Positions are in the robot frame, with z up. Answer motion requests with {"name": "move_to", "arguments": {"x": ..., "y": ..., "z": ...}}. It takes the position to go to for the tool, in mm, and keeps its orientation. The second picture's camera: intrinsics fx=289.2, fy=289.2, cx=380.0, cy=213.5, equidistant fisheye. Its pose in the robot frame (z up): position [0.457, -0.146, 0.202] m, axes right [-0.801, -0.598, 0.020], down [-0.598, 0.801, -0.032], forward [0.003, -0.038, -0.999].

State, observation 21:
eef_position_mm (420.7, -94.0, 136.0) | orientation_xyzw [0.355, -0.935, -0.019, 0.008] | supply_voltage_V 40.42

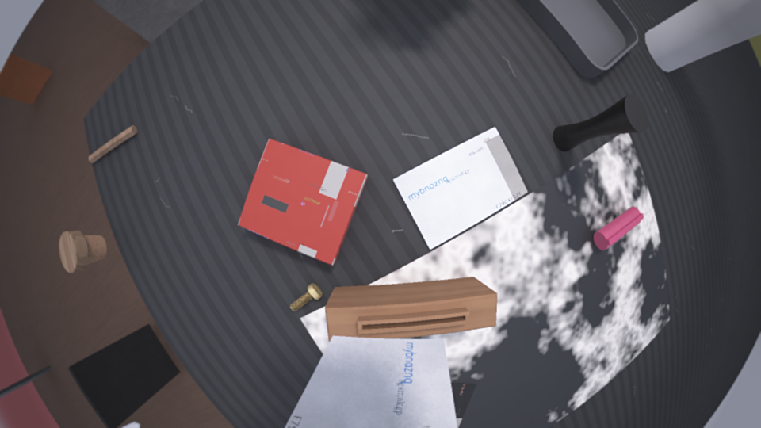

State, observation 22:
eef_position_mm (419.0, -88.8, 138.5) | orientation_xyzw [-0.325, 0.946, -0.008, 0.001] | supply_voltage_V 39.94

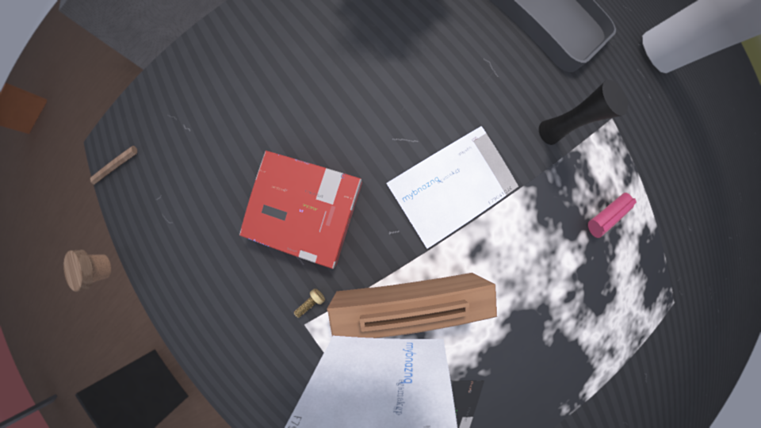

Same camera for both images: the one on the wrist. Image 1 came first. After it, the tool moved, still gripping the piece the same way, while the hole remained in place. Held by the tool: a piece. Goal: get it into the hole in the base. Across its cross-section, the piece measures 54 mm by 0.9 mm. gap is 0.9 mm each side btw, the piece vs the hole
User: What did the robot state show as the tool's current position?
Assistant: (419.0, -88.8, 138.5)

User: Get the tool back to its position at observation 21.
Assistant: {"name": "move_to", "arguments": {"x": 420.7, "y": -94.0, "z": 136.0}}

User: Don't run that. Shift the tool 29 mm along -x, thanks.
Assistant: {"name": "move_to", "arguments": {"x": 390.0, "y": -88.8, "z": 138.5}}
